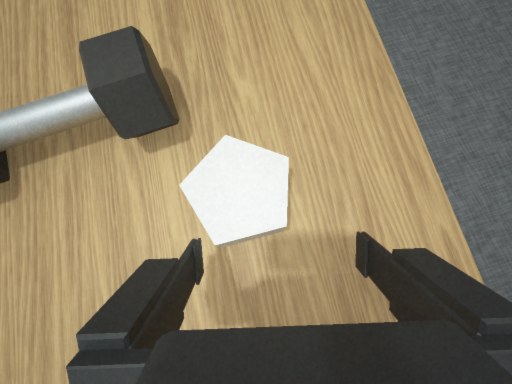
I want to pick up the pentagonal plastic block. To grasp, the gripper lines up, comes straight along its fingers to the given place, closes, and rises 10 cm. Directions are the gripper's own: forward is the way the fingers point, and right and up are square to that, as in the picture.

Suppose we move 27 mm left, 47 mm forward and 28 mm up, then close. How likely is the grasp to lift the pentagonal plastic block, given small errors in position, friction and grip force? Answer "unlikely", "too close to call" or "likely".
likely

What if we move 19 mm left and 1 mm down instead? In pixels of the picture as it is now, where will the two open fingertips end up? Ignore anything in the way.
(170, 257) and (322, 251)

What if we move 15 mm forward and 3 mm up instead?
(206, 241) and (347, 235)

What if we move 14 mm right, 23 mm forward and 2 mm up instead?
(230, 237) and (363, 231)
